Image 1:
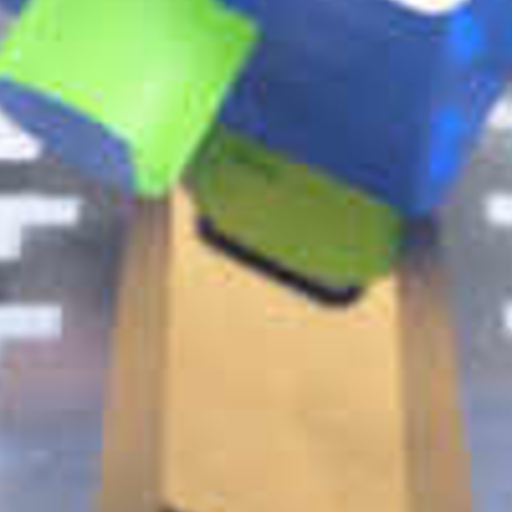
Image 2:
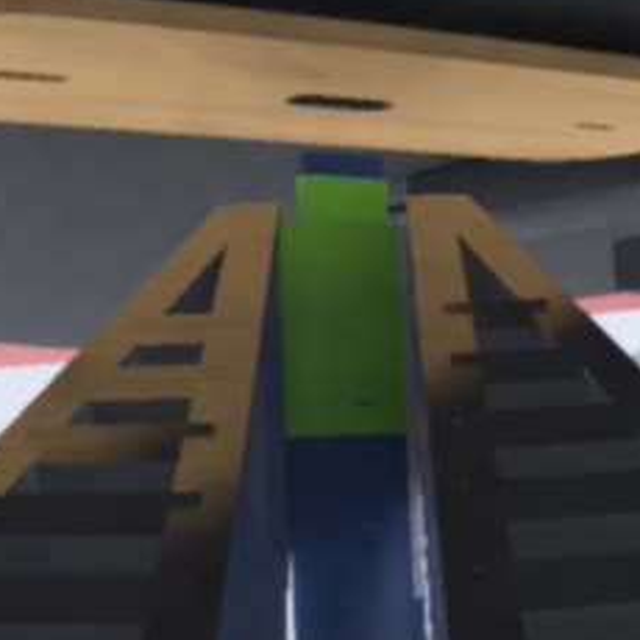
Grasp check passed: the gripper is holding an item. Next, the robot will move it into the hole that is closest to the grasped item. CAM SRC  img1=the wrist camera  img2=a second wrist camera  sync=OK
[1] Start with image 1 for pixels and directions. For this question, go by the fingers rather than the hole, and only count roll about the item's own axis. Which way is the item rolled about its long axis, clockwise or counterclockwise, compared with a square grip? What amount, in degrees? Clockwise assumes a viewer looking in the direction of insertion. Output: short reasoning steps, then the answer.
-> Across its tip, its midline runs from (213, 211) to (353, 283)
Square in the fingers, that would run from (203, 247) to (362, 246)
So it's rolled about 28° clockwise
Answer: clockwise, 28°

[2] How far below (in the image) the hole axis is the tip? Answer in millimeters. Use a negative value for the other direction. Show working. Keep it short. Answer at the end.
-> Tip at (283, 247), hole at (281, 248)
Gap along the axis ≈ 4.4 mm
Pushed straight in, it lands at (283, 271)
Its miss has a component of 23.0 px down in the image
Scale that way ≈ 20.24 px/mm
Offset = 23.0 / 20.24 = 1.1 mm
Answer: 1.1

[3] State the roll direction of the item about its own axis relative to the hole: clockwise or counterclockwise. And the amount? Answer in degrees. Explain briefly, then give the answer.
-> Across its tip, its midline runs from (213, 211) to (353, 283)
Matched to the hole, that would run from (213, 211) to (353, 283)
So it's rolled about 0°
Answer: 0°
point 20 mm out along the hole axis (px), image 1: (281, 119)
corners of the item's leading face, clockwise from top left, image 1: (222, 196), (361, 267), (345, 298), (204, 226)
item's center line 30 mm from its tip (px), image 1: (282, 24)
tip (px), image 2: (340, 155)
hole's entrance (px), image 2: (340, 103)
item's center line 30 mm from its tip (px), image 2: (358, 551)
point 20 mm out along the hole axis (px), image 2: (350, 359)
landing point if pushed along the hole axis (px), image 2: (338, 99)

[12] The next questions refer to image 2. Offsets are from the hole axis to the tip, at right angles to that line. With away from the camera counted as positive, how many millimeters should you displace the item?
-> 1.1 mm

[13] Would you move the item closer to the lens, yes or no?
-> No
